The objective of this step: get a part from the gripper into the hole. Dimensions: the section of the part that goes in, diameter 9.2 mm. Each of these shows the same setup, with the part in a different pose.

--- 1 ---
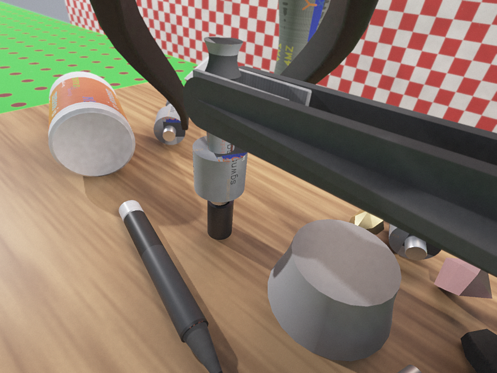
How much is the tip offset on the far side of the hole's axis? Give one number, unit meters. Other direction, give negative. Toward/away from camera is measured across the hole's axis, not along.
-0.0019
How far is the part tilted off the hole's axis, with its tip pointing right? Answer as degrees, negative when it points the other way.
0
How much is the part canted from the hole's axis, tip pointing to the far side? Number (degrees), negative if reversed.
0
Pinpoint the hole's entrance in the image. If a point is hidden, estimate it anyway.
(220, 199)

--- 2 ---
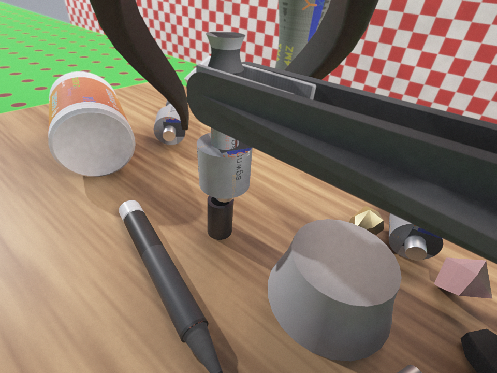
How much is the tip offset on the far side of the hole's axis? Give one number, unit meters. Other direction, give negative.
-0.0016
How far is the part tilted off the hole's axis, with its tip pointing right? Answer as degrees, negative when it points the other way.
2
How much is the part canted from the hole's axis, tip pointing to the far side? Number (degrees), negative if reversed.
0
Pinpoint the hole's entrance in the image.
(220, 199)

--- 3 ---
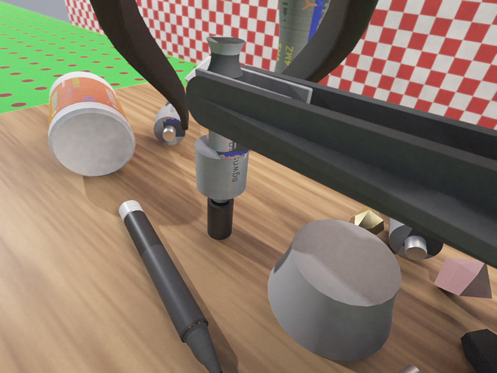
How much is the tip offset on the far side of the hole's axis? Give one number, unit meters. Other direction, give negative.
0.0000
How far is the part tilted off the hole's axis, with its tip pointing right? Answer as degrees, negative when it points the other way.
0
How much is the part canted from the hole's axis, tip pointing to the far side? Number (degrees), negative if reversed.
0
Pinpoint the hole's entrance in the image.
(220, 199)

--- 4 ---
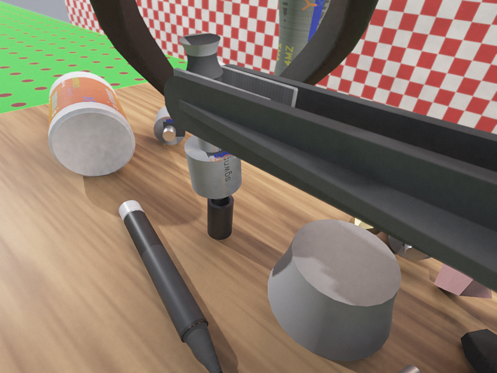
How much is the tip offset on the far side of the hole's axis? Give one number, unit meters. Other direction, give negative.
0.0011
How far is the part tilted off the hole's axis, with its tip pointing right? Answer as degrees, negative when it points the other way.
6
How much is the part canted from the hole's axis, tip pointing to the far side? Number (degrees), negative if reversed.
6
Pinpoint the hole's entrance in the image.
(220, 199)

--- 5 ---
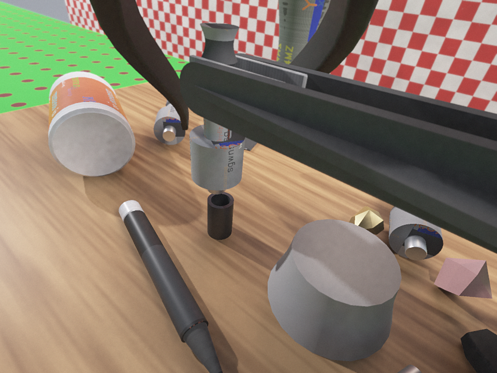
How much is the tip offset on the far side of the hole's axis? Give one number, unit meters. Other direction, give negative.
0.0016
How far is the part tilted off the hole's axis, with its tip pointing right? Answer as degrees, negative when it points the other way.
0
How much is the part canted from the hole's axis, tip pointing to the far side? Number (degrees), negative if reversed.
0
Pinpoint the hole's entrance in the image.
(220, 199)

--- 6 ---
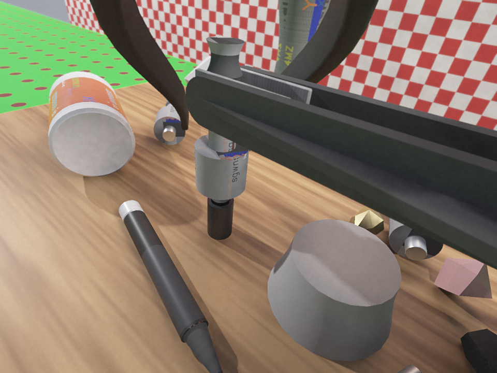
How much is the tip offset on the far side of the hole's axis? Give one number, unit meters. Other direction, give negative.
0.0001
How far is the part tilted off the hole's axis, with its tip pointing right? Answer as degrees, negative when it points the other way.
0
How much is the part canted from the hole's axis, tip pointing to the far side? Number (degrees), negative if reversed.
0
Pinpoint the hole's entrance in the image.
(220, 199)

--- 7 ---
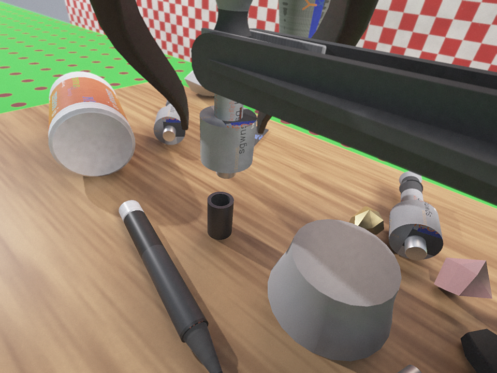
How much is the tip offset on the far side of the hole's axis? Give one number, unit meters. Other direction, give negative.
0.0023
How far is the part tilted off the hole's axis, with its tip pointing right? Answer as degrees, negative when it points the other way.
0
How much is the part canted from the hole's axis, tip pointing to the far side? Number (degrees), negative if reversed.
0
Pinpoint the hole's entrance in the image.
(220, 199)
